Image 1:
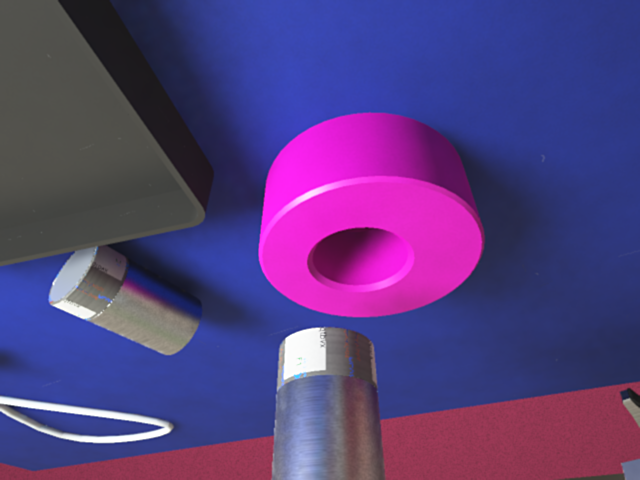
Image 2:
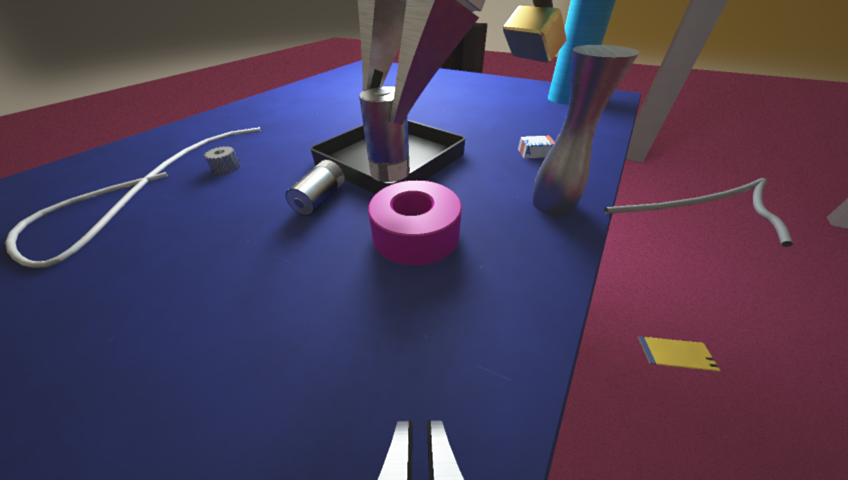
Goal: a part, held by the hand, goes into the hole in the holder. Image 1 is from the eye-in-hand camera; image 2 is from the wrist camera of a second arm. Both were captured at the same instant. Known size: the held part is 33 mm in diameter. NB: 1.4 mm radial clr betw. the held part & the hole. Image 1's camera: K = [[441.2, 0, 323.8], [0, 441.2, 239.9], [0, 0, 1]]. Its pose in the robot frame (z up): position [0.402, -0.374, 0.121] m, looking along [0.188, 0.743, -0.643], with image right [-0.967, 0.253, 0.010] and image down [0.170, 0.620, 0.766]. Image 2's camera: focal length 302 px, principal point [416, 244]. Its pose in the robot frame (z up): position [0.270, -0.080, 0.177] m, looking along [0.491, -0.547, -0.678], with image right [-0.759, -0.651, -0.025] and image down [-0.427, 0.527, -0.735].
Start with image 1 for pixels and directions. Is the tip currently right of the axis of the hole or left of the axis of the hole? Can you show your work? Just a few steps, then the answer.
Tip at [326, 349], hole at [360, 262]
Gap along the axis ≈ 28.8 mm
Pushed straight in, it lands at [325, 281]
Its miss has a component of 35.5 px left
Scale that way ≈ 2.62 px/mm
Offset = 35.5 / 2.62 = 13.5 mm
So: Left
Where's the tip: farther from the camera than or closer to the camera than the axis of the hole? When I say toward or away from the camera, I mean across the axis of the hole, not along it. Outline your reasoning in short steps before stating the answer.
Image 1: tip at [326, 349], hole at [360, 262]
Image 2: tip at [390, 171], hole at [412, 202]
Let g be the gap along the axis, d the offset away from image 1's camera, and s the offset to the right in image 1
s ≈ -13.6 mm
In image 1 it looks 29.5 mm out along the axis: 0.8 g + 0.6 d + 0.03 s = 29.5
In image 2 it looks 26.0 mm out along the axis: 0.82 g - 0.34 d - 0.46 s = 26.0
Solving: g = 28.8 mm, d = 11.4 mm
So: Farther
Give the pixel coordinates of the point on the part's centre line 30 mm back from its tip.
[328, 439]
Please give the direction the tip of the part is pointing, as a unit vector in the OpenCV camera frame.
[-0.01, -0.77, 0.64]
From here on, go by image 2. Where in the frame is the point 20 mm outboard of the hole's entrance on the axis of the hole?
[411, 182]
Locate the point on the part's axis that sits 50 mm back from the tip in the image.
[384, 109]
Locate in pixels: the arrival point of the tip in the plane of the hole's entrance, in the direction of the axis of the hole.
[392, 200]
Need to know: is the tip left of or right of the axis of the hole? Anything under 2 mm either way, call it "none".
Left
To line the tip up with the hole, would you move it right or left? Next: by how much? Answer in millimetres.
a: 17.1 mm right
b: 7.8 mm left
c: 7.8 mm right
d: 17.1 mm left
a
